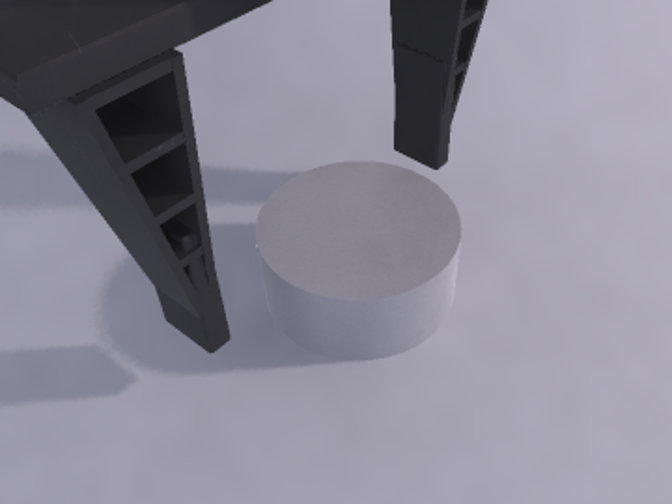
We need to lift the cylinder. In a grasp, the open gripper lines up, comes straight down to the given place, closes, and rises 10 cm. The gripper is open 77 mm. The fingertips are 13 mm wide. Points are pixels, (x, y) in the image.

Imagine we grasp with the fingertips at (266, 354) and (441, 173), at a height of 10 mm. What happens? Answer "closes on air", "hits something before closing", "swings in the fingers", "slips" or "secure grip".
secure grip
